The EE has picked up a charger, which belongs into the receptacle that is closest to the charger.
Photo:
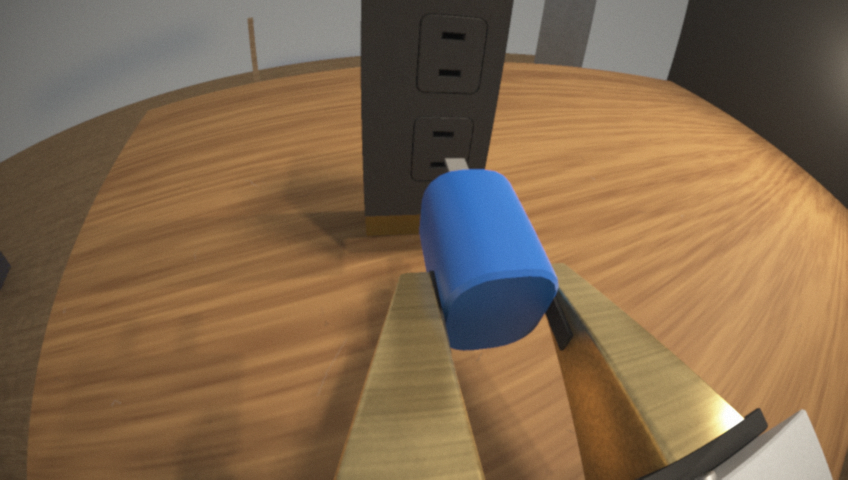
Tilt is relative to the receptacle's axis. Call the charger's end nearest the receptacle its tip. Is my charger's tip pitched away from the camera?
No.
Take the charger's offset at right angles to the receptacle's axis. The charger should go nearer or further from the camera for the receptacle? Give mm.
Nearer, 1.6 mm.
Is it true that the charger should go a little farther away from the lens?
No
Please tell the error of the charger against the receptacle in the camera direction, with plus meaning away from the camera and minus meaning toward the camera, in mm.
+1.6 mm
